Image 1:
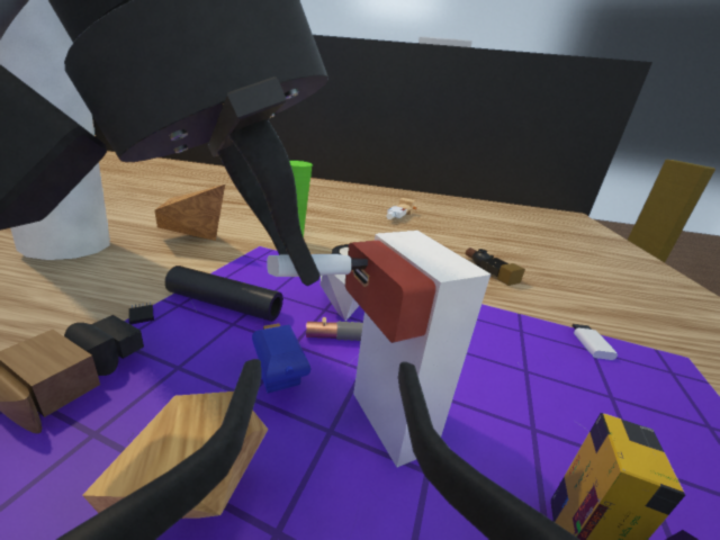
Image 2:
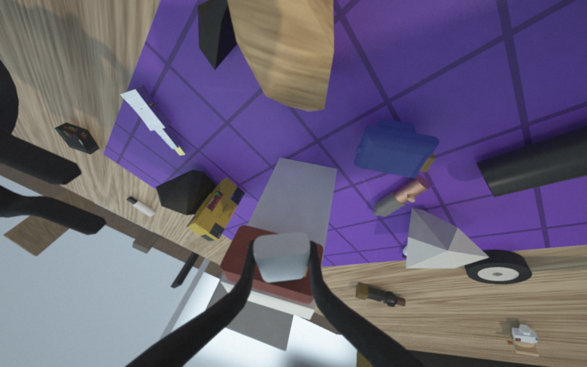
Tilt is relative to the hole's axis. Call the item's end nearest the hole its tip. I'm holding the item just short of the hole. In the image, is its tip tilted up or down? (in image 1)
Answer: Down
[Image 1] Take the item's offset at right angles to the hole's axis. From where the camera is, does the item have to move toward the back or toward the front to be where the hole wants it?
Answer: back
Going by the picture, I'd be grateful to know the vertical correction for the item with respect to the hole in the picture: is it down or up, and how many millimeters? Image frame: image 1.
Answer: Down, 5.0 mm
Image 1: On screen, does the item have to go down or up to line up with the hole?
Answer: Down
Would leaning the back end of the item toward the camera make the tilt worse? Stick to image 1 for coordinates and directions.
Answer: Yes
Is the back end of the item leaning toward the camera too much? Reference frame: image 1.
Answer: Yes
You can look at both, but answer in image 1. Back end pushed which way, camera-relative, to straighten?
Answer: Away from the camera.
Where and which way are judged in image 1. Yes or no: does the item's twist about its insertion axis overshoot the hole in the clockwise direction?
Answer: No
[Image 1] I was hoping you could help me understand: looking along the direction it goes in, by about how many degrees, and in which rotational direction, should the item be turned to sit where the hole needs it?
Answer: 21° clockwise
